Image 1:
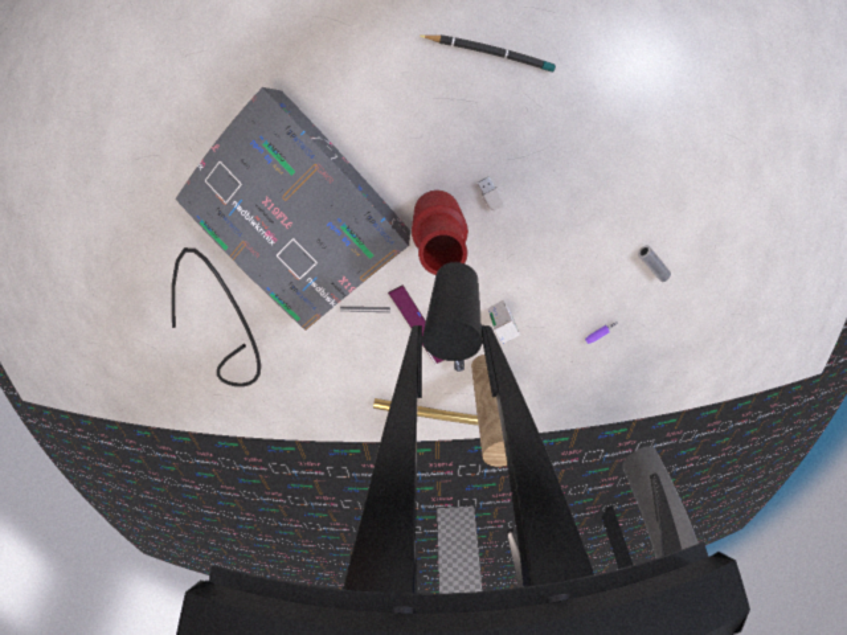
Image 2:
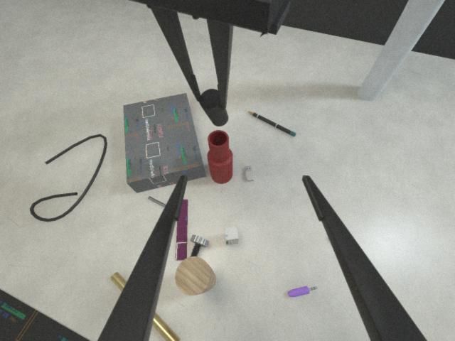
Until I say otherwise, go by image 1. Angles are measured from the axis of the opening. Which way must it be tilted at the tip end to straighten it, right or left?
left

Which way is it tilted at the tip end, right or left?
right

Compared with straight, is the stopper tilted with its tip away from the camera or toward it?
It's tilted with its tip toward the camera.

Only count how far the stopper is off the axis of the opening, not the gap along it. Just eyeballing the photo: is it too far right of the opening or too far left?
It's too far right.
